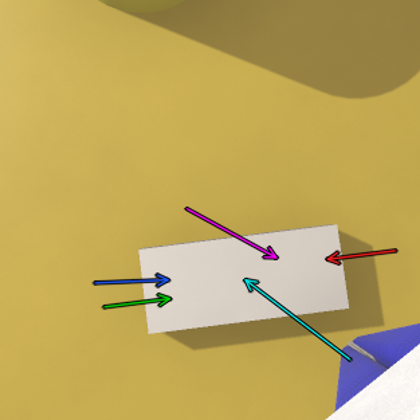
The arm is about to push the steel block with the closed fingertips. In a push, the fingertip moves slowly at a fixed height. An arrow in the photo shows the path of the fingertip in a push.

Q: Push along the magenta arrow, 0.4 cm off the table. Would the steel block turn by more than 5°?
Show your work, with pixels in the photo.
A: The push goes from (186, 208) to (276, 257).
In the photo, it goes mostly right.
The center of mass is at (241, 277).
The push's line passes above the center of mass.
Pushing right, above the center of mass, turns it clockwise.
Answer: Yes
